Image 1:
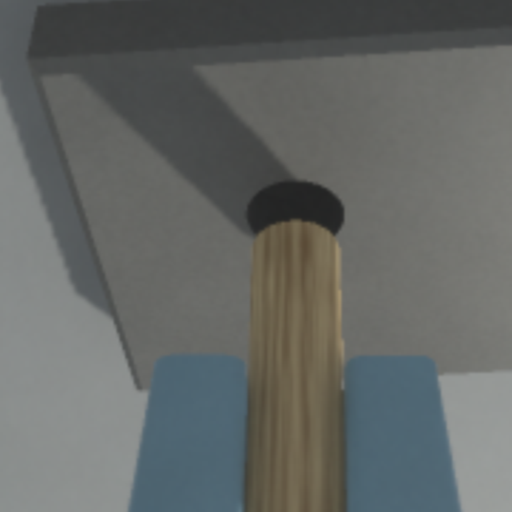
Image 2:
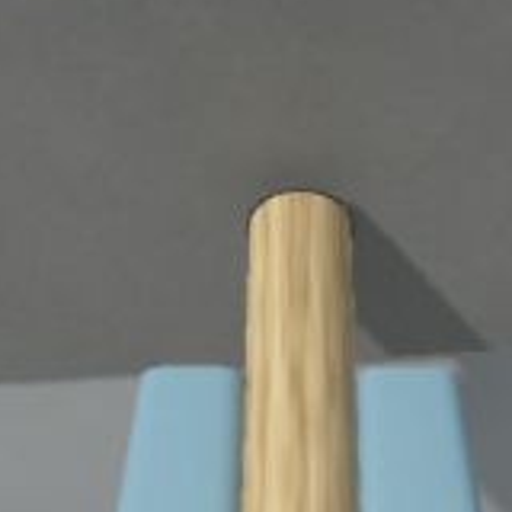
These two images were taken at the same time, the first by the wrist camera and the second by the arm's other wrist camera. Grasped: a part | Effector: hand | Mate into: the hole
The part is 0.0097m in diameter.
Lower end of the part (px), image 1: x=295, y=251
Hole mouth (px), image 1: x=295, y=215
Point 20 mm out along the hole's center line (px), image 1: x=295, y=360
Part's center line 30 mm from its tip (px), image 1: x=295, y=484
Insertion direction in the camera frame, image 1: [-0.02, -0.79, 0.62]
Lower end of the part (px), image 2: x=300, y=227
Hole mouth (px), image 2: x=300, y=227
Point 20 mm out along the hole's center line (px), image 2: x=300, y=389
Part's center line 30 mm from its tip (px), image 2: x=300, y=491
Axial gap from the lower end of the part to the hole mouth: 2.7 mm
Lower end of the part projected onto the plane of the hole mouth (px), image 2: x=300, y=207
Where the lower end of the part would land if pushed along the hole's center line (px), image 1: x=295, y=233
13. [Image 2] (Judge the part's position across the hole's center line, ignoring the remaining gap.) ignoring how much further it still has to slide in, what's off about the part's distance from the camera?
it's too close
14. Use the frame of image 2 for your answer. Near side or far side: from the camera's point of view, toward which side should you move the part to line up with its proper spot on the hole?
Far side
